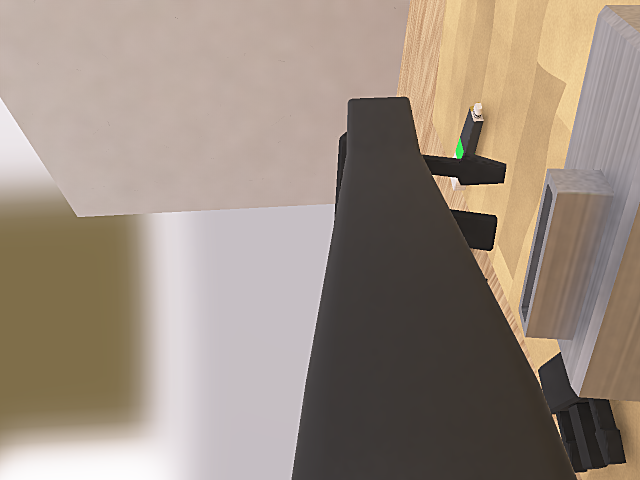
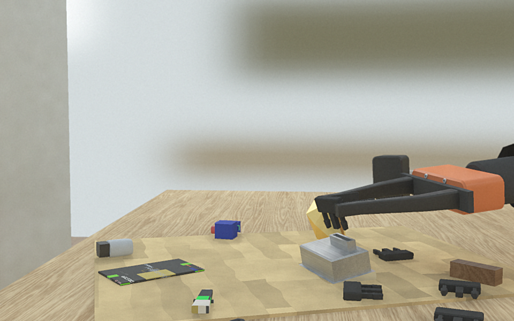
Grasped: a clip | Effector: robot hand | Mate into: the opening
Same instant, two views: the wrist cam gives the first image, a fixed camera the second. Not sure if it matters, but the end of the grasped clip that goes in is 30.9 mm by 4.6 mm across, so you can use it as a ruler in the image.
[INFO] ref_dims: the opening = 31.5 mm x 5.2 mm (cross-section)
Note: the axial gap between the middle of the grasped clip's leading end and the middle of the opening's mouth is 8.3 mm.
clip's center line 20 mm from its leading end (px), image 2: (331, 209)
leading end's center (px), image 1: (495, 233)
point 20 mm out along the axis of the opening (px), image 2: (339, 217)
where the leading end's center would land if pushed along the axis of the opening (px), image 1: (538, 235)

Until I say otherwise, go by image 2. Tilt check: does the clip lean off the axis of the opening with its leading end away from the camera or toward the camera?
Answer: away

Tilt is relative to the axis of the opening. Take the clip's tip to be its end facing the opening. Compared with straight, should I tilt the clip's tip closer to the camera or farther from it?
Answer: Closer to the camera.
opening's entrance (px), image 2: (342, 237)

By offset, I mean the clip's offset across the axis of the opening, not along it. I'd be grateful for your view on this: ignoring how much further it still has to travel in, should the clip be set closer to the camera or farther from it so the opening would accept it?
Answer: closer
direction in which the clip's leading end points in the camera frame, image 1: [0.95, 0.15, -0.27]
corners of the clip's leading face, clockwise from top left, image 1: (506, 163), (506, 168), (484, 300), (485, 291)
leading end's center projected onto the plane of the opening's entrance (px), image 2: (338, 236)

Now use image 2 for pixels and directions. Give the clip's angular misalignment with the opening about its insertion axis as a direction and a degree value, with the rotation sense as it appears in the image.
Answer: anticlockwise 14 deg

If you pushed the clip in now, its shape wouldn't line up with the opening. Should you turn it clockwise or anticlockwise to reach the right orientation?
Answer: Turn it clockwise.

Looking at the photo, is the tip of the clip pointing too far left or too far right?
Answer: It's pointing too far right.

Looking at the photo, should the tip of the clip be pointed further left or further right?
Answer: It should be pointed further left.
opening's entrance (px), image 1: (535, 257)
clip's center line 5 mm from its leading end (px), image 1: (469, 229)
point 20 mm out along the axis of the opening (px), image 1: (434, 252)
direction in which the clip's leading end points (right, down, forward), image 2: [0.32, 0.93, 0.20]
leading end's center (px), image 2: (337, 228)

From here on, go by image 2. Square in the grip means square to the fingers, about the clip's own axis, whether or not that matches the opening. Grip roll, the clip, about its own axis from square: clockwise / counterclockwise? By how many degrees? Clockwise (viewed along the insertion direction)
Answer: 19° counterclockwise

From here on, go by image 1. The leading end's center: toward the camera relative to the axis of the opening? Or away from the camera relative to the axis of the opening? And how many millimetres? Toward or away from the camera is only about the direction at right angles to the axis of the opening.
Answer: 1.6 mm toward

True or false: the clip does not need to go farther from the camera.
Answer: False

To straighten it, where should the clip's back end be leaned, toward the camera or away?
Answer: It should be leaned toward the camera.

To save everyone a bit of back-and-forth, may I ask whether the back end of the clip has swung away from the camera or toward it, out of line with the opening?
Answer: Away
